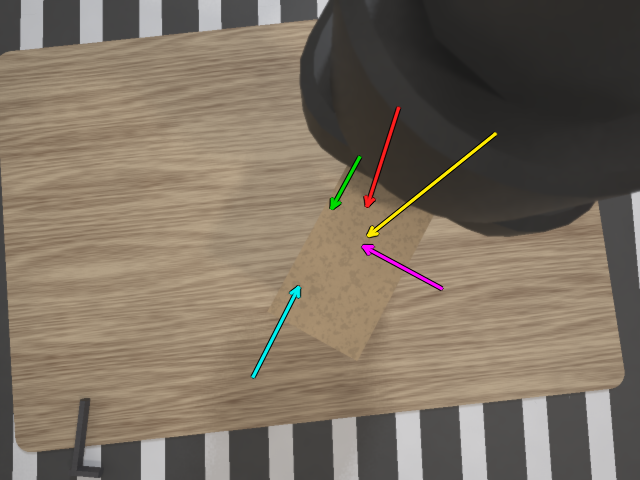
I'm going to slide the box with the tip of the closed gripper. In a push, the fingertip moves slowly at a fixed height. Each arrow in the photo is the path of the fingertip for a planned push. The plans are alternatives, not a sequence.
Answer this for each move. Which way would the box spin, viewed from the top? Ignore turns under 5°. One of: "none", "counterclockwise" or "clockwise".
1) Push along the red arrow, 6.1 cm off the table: none
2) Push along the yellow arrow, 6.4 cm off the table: none
